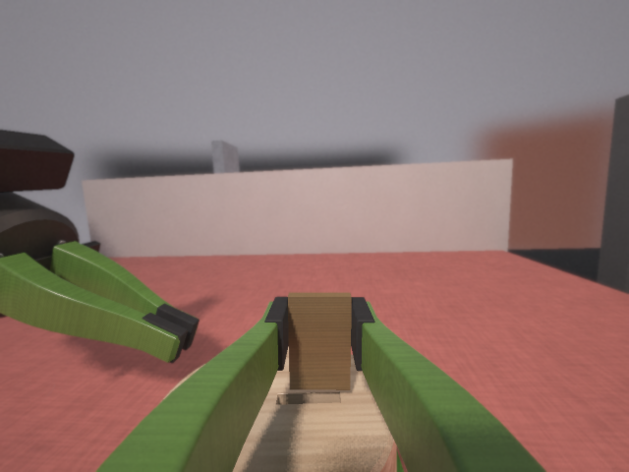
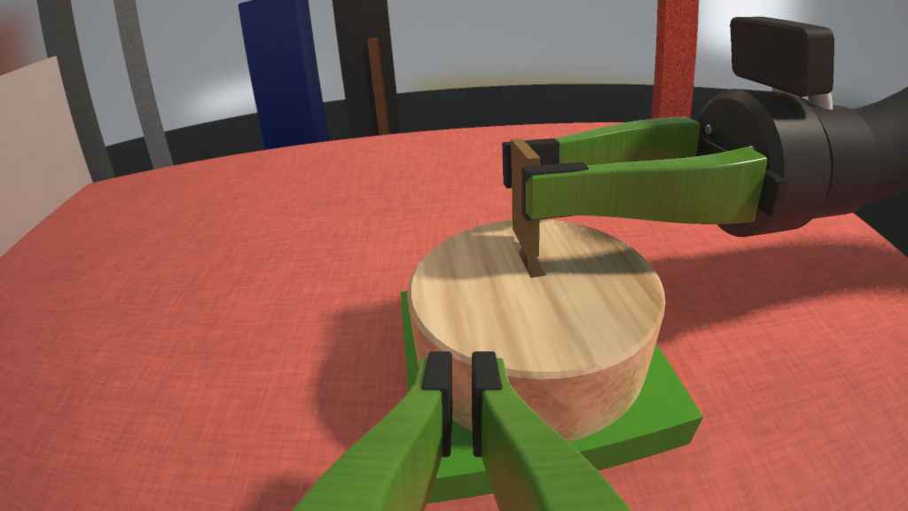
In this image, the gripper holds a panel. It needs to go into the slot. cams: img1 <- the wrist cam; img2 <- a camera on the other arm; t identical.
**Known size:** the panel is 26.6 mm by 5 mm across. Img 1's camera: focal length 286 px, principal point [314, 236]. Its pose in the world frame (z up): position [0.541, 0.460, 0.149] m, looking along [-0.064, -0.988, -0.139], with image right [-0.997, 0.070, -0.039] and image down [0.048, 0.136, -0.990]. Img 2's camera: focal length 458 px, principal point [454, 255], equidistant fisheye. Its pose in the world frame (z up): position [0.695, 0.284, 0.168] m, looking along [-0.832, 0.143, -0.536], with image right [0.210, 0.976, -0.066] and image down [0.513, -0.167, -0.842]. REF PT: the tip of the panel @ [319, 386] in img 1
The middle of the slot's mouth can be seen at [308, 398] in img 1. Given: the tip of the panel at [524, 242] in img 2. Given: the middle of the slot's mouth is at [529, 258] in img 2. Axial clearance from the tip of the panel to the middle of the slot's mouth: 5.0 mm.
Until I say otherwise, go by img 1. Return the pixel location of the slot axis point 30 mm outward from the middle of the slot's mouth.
[305, 334]
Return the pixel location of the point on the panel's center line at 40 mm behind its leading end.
[319, 300]
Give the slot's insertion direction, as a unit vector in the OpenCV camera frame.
[0.04, 0.99, 0.14]
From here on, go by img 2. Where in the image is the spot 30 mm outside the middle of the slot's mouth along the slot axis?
[530, 195]
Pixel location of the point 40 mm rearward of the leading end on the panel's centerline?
[524, 154]
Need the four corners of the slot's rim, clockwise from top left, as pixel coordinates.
[513, 242], [527, 240], [546, 275], [530, 277]
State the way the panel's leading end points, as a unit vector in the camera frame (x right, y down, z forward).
[0.07, 0.86, 0.51]
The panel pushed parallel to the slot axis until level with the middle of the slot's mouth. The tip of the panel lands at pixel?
[524, 251]
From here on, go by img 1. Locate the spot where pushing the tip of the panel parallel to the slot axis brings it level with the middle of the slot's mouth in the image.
[320, 396]
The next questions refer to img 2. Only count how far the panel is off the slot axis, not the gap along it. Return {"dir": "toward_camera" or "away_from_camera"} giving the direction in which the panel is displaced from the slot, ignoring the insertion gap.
{"dir": "away_from_camera"}
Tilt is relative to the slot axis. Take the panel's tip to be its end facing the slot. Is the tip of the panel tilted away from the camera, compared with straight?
No
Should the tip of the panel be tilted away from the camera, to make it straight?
Yes
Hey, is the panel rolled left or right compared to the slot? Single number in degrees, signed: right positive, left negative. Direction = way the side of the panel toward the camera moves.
-1
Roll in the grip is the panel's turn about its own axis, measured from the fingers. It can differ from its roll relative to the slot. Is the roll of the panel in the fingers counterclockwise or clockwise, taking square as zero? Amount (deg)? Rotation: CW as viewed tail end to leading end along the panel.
0°
